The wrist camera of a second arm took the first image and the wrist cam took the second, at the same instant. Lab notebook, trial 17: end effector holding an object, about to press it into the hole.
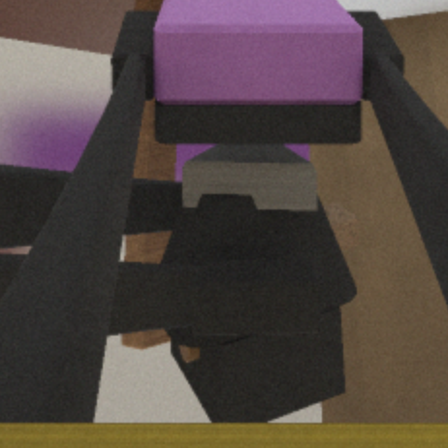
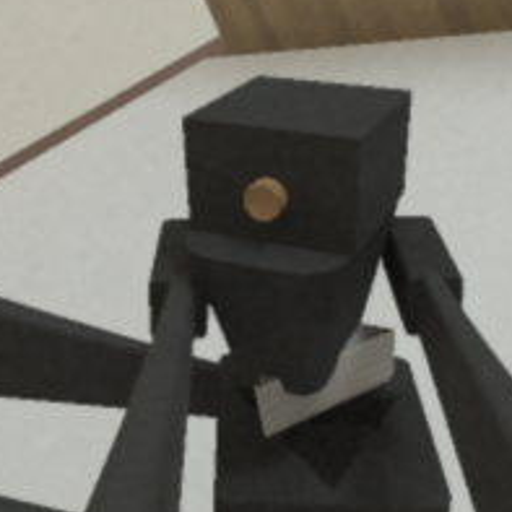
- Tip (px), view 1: (250, 148)
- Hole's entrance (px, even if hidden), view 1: (253, 110)
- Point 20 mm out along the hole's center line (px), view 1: (252, 195)
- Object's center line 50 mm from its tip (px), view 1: (254, 369)
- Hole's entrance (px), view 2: (322, 419)
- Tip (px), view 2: (300, 386)
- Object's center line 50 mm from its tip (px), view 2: (303, 105)
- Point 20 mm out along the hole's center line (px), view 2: (329, 317)
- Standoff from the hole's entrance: 7.2 mm
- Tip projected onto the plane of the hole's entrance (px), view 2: (298, 422)
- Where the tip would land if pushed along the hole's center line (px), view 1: (250, 117)

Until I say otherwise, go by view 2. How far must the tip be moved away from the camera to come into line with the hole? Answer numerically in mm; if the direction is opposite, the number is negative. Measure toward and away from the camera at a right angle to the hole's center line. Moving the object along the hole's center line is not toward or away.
1.3

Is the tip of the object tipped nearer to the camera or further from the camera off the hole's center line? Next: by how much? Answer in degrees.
Nearer, 1 degree

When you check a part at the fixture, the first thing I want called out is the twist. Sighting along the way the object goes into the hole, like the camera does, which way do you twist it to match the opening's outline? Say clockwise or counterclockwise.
counterclockwise

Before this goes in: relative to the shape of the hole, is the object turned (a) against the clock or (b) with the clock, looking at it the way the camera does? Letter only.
b

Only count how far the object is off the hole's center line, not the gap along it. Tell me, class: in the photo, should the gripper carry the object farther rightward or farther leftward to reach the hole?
It should carry it farther rightward.

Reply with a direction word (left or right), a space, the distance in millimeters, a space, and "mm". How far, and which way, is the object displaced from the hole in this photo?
left 4.1 mm

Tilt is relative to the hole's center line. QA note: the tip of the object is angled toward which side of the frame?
Right

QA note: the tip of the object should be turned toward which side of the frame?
Left
